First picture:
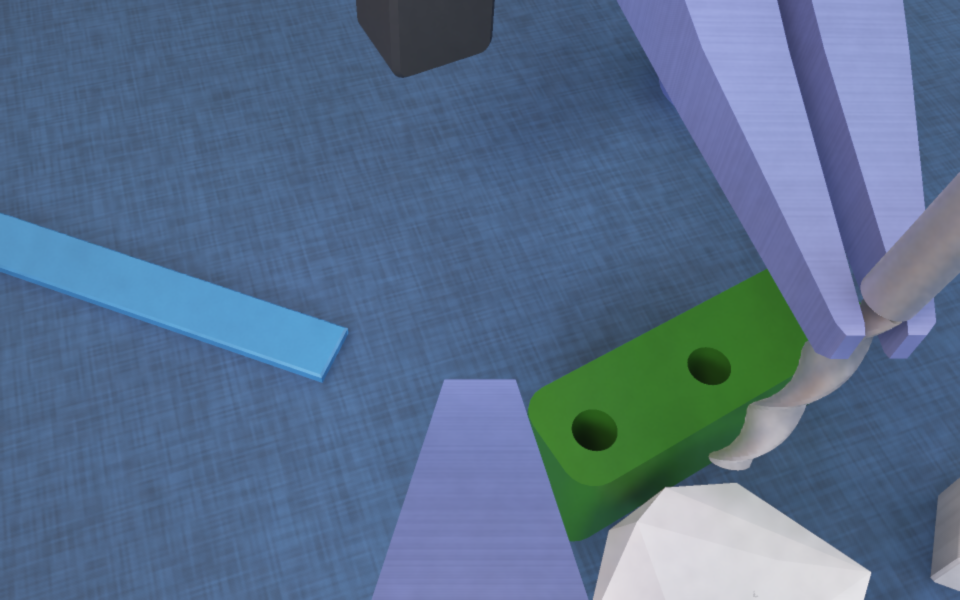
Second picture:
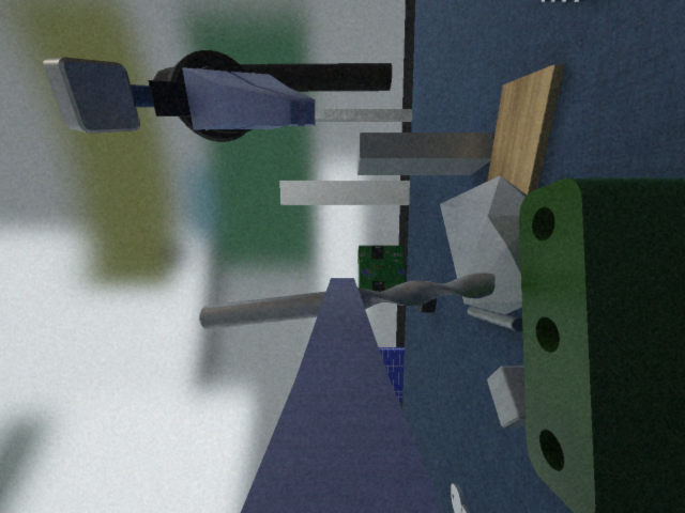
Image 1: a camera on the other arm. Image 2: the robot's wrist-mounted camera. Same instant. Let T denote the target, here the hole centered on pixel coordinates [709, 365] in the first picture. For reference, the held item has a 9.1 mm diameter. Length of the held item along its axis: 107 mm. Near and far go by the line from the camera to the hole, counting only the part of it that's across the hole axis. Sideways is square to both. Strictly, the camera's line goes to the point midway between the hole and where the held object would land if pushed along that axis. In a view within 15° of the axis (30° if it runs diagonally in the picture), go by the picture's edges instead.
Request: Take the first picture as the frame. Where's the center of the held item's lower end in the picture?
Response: (729, 460)
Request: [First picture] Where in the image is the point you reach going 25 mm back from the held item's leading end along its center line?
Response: (784, 403)
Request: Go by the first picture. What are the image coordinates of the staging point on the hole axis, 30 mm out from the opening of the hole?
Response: (747, 289)
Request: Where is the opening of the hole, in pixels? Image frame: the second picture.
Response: (546, 334)
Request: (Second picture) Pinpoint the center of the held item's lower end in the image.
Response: (492, 284)
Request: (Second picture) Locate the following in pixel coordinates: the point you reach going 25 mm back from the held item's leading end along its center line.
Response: (422, 292)
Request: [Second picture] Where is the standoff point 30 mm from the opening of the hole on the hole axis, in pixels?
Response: (441, 334)
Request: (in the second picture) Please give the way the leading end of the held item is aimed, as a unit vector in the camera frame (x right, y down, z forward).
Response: [0.99, -0.13, -0.06]
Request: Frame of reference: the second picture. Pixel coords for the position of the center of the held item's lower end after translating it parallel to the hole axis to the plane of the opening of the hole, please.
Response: (504, 284)
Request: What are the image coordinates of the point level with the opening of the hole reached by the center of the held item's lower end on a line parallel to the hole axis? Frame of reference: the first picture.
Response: (723, 469)
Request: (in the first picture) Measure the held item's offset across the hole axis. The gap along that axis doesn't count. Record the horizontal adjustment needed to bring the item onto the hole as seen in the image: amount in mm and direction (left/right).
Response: 13 mm left
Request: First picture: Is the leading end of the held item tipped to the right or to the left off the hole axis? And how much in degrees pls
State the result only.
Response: 7° left
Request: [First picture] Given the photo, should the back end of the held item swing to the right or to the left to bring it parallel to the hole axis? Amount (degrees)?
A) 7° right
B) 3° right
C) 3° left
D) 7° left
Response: D
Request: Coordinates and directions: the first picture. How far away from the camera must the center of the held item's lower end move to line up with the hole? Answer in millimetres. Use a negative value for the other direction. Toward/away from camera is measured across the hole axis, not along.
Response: 21
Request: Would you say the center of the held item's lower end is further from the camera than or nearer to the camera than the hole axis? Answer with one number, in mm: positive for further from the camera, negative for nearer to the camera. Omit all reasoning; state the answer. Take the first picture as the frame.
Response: -21
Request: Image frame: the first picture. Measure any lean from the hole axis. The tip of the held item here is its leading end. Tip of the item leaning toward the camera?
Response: Yes
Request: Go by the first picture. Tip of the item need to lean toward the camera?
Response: No
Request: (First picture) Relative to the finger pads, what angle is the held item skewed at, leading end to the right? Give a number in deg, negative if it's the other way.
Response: -8
